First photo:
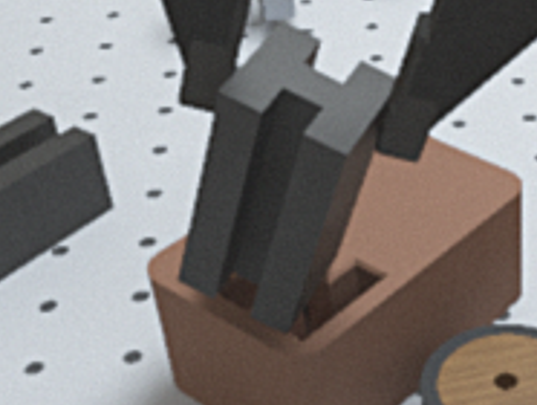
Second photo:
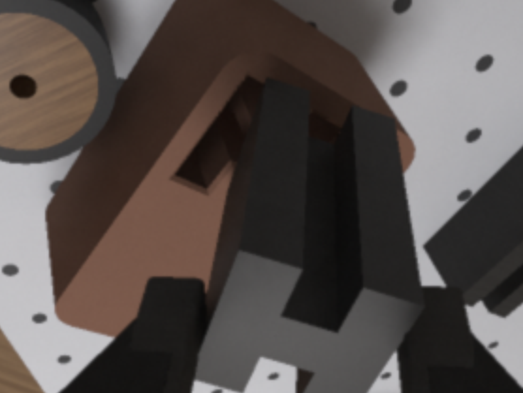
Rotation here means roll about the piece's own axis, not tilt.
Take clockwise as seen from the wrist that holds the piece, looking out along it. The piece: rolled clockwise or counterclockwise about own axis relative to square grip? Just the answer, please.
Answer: clockwise
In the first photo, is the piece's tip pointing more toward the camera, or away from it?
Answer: away
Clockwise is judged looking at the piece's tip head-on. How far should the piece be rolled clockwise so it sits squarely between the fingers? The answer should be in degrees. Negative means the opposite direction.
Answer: 19
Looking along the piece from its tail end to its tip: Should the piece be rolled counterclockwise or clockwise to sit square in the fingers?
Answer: counterclockwise
